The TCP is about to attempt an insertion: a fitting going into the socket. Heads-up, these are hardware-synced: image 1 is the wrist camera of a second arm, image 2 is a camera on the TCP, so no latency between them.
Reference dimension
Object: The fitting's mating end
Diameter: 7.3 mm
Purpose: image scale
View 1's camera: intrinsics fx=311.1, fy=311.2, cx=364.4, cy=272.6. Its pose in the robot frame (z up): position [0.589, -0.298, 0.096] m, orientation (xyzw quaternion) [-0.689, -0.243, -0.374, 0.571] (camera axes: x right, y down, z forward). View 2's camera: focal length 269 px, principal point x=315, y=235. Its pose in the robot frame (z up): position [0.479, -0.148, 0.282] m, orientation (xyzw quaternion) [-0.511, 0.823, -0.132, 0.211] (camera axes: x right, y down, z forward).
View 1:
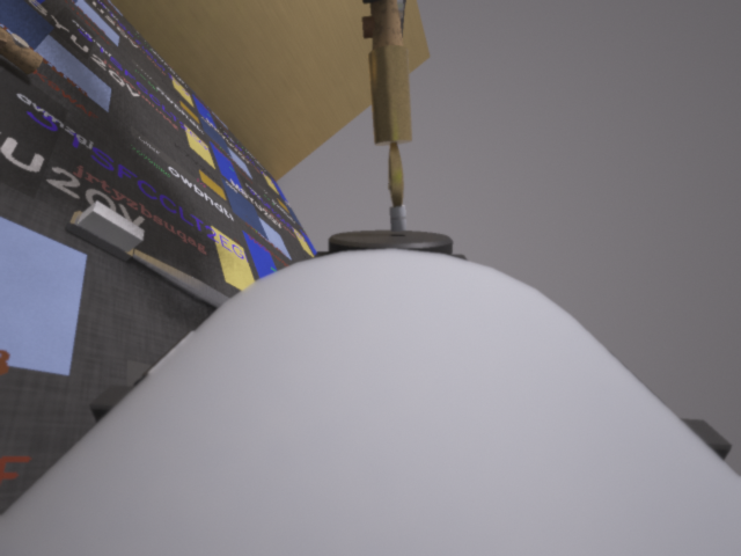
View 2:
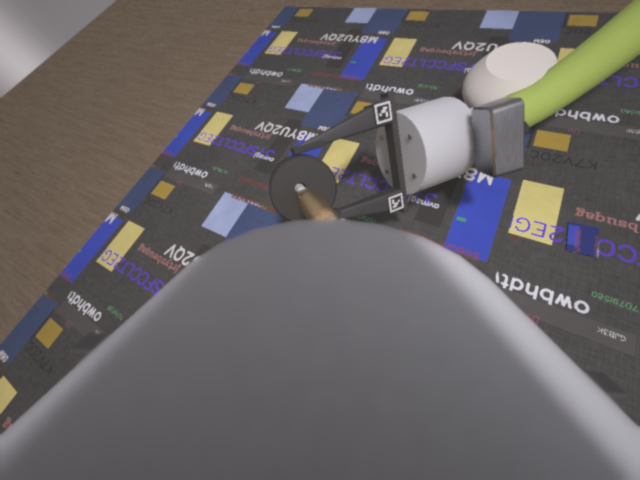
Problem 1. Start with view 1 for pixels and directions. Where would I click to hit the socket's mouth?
x=397, y=235

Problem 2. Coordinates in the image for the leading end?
x=398, y=230

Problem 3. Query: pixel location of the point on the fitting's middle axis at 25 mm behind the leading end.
x=395, y=174

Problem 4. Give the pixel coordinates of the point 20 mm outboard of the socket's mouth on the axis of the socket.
x=398, y=191

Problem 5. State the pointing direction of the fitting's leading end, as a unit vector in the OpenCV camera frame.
[0.09, 0.96, 0.28]

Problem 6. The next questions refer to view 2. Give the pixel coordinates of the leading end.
x=299, y=188

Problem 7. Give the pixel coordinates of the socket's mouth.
x=301, y=187

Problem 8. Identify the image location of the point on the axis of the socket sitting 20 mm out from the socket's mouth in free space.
x=304, y=192

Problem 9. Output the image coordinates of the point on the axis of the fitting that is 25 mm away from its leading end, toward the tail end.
x=306, y=197

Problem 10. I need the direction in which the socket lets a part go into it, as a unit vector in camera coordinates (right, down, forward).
[-0.18, -0.36, 0.91]

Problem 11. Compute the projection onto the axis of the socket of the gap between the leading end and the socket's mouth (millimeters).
2.2

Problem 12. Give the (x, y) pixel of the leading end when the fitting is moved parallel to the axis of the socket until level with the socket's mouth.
x=299, y=187

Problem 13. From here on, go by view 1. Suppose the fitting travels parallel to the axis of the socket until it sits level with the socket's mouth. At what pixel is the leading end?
x=398, y=235

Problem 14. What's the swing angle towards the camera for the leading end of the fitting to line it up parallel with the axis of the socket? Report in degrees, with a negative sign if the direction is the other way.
+3.6

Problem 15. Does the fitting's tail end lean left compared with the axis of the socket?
yes

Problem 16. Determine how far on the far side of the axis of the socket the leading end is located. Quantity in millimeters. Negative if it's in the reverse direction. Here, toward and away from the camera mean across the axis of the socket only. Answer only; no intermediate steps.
+1.8

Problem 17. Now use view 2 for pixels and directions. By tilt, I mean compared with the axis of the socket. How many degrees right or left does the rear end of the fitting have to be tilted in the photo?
4.6° left.

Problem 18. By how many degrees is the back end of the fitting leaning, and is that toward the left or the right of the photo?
4.6°, toward the right.

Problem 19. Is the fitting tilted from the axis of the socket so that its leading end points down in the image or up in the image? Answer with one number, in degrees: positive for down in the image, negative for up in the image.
-4.1

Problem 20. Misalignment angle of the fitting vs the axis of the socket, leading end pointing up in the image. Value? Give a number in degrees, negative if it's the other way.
+4.1
